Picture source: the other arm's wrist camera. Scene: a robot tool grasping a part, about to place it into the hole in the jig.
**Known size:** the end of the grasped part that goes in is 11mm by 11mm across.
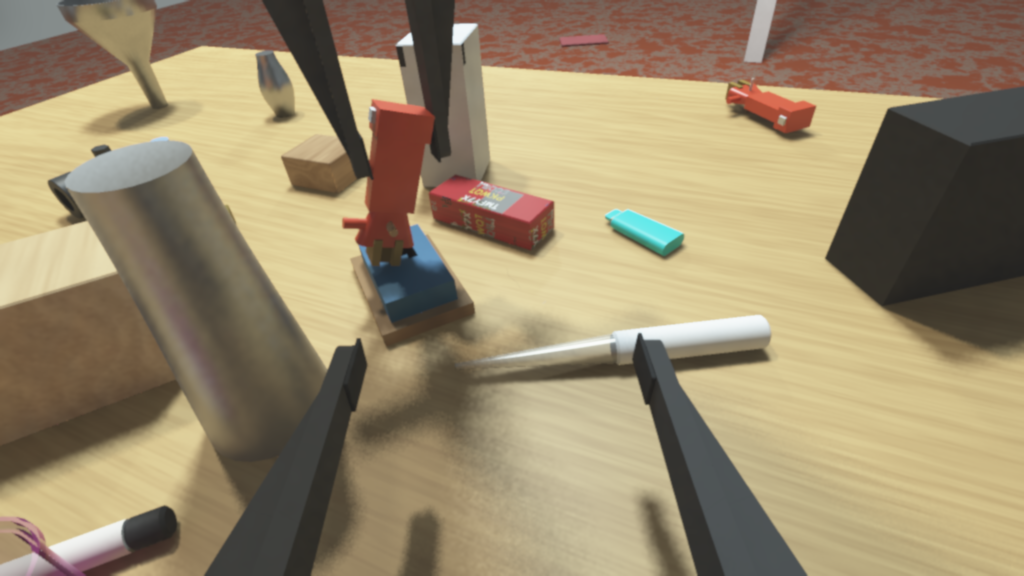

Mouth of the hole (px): [400, 252]
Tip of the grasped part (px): [382, 259]
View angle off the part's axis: 62°
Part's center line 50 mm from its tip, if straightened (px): [348, 138]

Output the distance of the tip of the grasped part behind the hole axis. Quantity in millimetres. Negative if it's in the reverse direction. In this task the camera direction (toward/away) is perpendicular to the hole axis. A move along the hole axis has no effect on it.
-7

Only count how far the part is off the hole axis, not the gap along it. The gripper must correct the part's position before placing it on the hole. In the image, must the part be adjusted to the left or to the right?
To the right

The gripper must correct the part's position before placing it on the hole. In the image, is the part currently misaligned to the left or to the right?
To the left

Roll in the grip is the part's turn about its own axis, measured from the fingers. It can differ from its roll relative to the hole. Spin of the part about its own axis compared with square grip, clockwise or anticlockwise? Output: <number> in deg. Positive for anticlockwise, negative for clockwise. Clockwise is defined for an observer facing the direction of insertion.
1

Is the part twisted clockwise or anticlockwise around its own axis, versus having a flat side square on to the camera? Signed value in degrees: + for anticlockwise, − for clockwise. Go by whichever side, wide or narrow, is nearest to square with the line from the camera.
17

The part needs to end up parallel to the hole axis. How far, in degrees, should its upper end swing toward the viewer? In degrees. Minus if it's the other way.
5

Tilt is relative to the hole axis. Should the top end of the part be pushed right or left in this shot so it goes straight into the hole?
Left.

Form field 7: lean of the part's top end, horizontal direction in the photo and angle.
Right, 20°
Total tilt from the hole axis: 21°
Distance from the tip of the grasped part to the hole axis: 10 mm
